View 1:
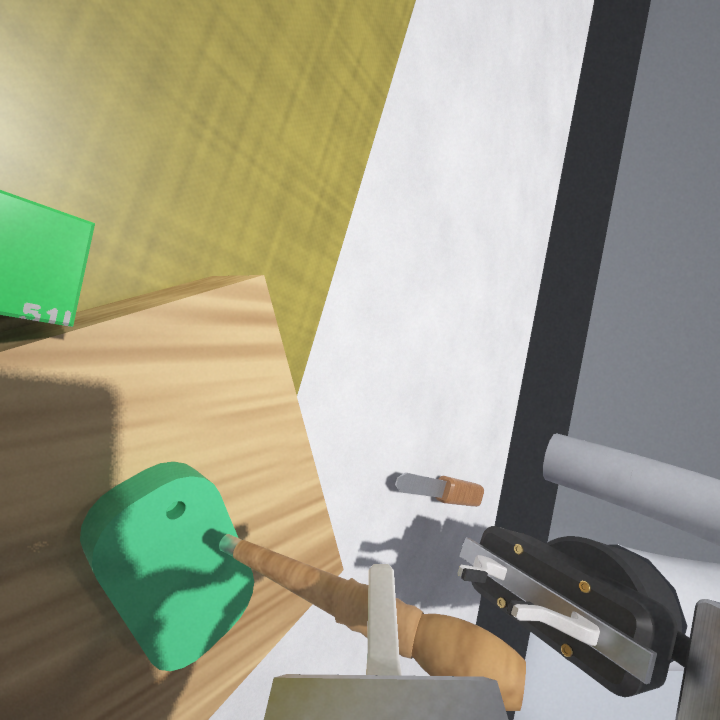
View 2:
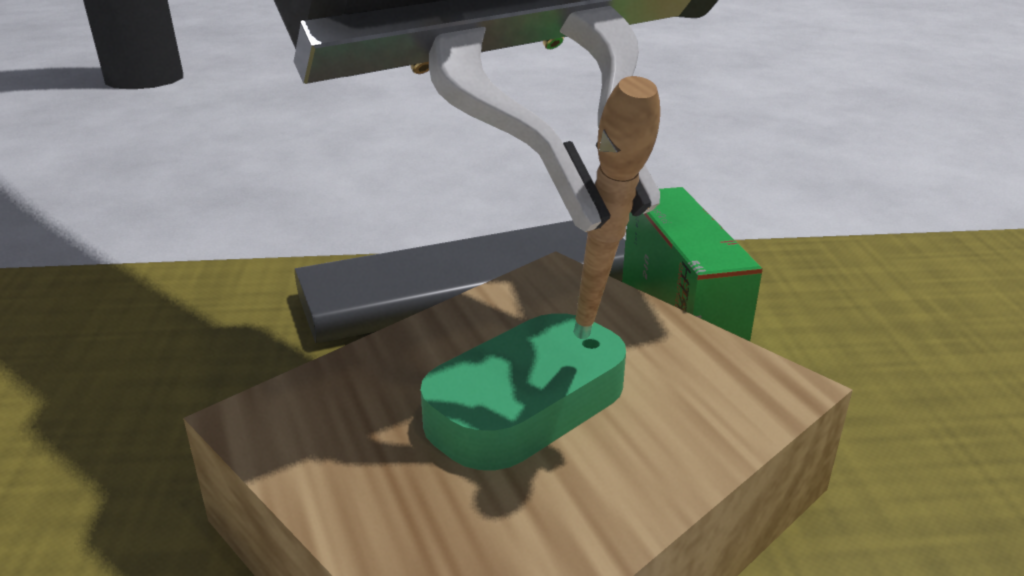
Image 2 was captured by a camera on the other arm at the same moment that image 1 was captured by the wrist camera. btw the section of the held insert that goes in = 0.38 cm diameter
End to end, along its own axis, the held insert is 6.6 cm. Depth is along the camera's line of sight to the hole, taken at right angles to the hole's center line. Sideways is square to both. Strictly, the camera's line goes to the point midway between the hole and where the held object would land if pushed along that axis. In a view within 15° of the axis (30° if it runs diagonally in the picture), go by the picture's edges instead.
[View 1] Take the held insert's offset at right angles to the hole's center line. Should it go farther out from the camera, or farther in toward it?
Farther in toward the camera, 10 mm.
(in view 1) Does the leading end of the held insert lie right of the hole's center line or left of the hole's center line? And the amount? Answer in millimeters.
2 mm right
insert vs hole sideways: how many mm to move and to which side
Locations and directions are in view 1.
2 mm, left
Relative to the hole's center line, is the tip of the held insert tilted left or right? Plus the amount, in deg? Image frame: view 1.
13 degrees left
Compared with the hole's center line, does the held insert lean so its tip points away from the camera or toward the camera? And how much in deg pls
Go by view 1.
12 degrees toward
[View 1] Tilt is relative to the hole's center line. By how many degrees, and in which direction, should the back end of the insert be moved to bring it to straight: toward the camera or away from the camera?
12°, toward the camera
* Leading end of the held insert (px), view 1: [224, 542]
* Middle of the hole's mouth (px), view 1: [176, 510]
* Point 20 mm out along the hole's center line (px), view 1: [215, 551]
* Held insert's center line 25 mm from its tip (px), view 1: [313, 584]
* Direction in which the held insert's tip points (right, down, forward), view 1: [-0.90, -0.15, 0.41]
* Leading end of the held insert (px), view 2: [581, 332]
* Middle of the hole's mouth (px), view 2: [590, 343]
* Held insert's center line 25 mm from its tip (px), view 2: [599, 255]
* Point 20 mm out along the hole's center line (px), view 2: [595, 271]
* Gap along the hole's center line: 9 mm
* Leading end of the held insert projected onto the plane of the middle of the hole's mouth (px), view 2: [580, 366]
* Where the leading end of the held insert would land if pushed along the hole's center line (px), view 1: [207, 525]
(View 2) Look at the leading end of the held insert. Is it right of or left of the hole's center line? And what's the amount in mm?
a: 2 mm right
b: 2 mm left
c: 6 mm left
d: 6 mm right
b
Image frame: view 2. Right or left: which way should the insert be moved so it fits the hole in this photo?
right
